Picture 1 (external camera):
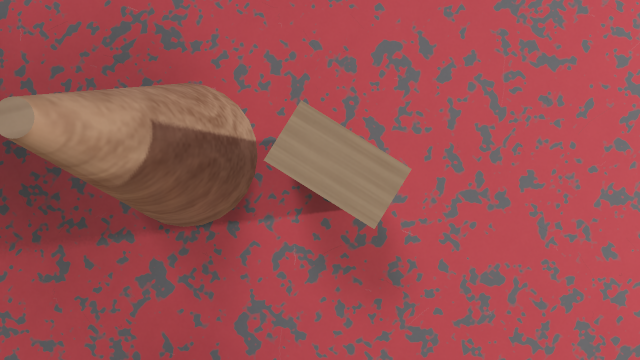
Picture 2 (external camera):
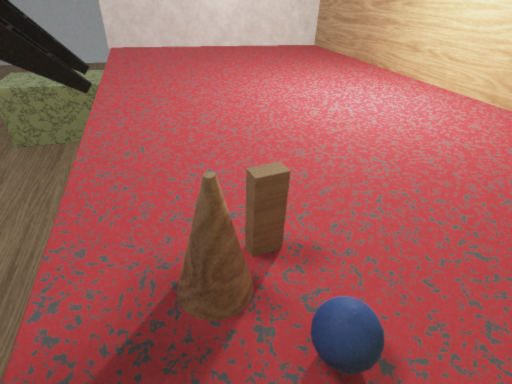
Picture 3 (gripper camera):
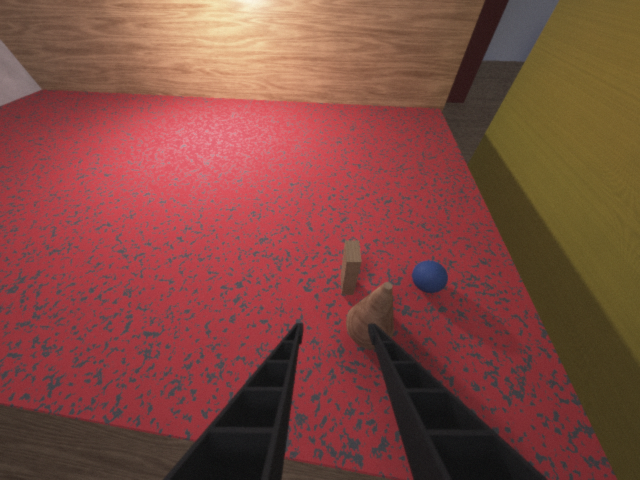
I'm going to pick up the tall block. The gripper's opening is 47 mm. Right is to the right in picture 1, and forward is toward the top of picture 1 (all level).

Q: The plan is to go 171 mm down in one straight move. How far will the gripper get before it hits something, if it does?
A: All the way
